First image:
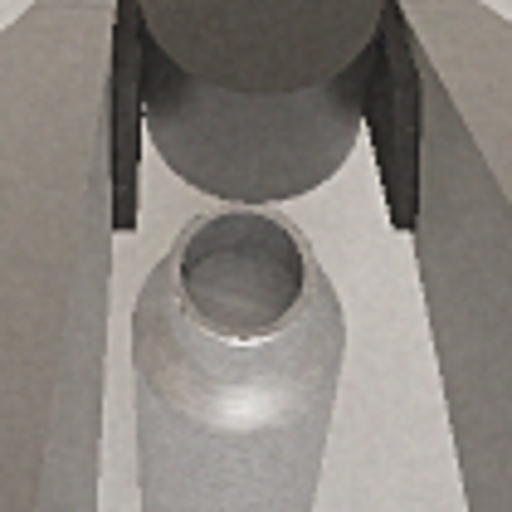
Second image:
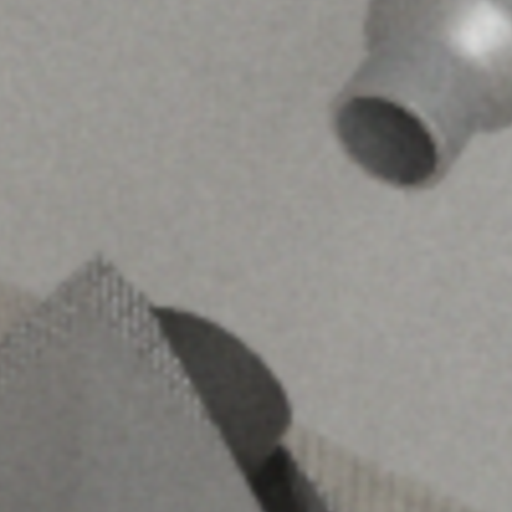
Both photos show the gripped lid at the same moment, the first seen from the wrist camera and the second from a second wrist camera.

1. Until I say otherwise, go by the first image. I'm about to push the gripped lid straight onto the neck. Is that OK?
Yes. It's lined up and straight, so slide it straight on.

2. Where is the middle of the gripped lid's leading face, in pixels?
[252, 102]

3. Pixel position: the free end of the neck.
[242, 269]

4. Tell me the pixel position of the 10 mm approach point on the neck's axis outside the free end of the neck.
[245, 234]

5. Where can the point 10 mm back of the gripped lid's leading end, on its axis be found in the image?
[256, 51]

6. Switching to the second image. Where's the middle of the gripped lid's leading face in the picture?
[211, 374]

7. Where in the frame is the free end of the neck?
[386, 140]

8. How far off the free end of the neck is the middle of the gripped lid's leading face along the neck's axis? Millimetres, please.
41.5 mm

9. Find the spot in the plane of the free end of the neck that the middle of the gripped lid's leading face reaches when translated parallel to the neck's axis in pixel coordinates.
[387, 141]

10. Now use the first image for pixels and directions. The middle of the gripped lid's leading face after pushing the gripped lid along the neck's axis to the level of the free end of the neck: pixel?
[241, 269]
